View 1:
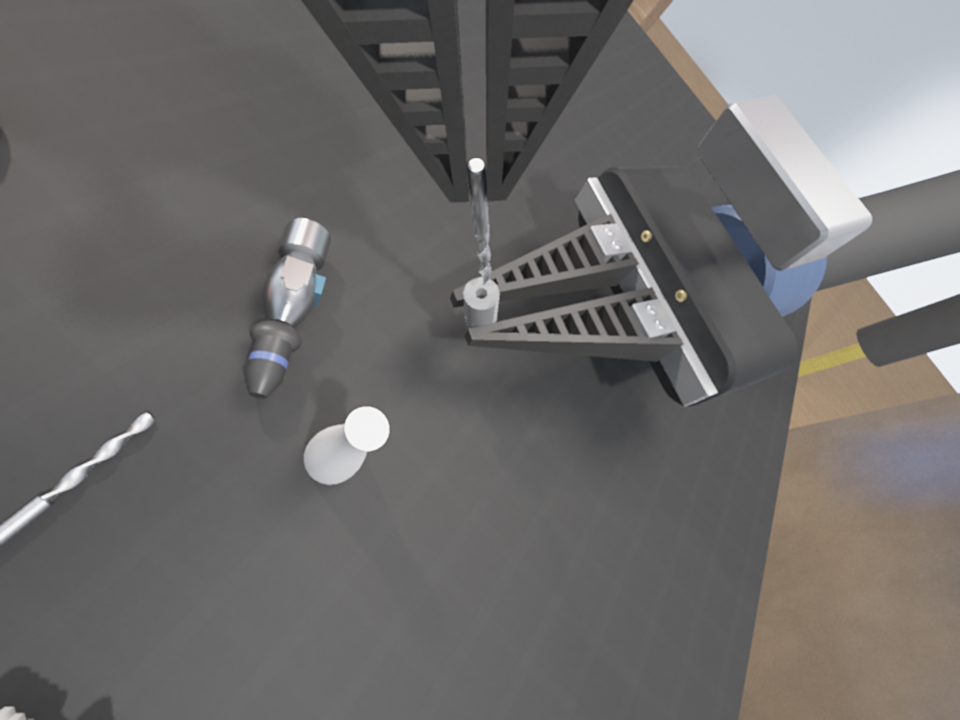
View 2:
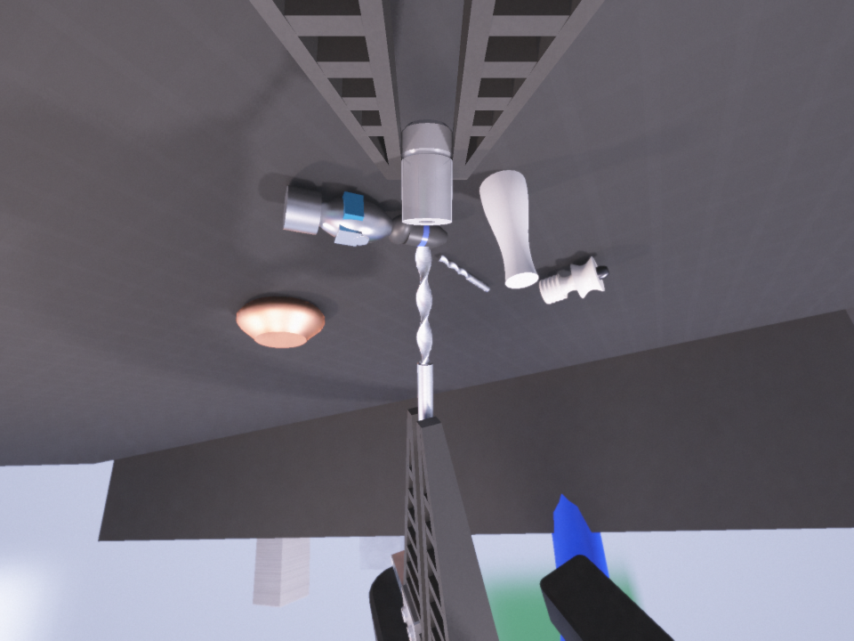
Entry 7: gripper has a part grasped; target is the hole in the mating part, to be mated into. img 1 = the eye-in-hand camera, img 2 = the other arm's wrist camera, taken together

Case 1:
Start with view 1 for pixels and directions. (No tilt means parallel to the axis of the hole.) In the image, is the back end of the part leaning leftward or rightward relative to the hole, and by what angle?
Leftward, 4°
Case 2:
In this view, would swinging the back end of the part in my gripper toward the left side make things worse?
Yes
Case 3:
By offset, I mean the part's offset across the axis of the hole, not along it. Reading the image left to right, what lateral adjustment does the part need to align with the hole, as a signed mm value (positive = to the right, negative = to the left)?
-1.4 mm
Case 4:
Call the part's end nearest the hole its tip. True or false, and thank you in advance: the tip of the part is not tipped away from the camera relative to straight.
False
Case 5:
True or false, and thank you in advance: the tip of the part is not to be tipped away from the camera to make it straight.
True
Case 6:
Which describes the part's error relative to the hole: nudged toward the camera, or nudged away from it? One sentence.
It's nudged away from the camera.
